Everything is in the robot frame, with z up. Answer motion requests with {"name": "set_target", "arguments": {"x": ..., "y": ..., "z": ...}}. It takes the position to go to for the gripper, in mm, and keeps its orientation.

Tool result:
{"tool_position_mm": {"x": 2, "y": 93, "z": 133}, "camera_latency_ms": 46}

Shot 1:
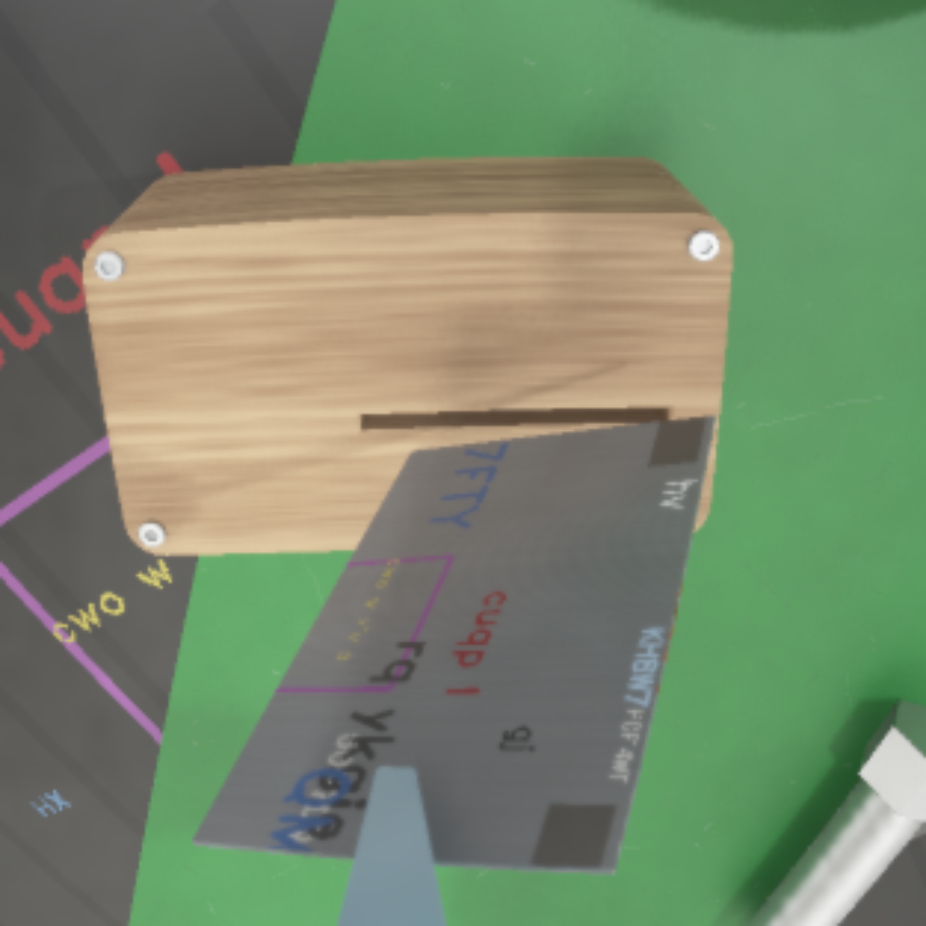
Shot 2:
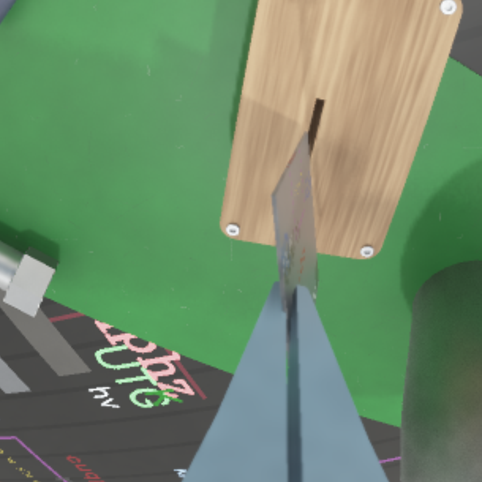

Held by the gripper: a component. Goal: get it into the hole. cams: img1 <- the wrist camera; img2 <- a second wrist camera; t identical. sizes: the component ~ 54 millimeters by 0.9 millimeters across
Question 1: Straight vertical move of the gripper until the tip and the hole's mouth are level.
{"name": "set_target", "arguments": {"x": 2, "y": 93, "z": 118}}

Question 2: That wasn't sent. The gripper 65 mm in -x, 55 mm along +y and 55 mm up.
{"name": "set_target", "arguments": {"x": -63, "y": 148, "z": 188}}
